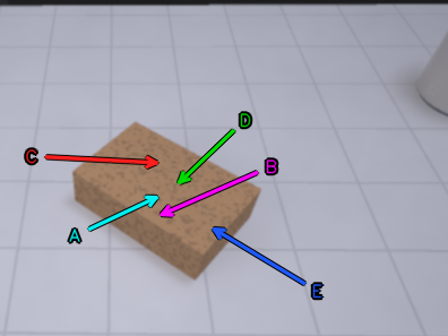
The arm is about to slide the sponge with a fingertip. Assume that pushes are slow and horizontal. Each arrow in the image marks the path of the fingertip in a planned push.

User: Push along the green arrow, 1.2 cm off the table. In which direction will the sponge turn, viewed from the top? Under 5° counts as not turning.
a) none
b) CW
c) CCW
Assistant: a
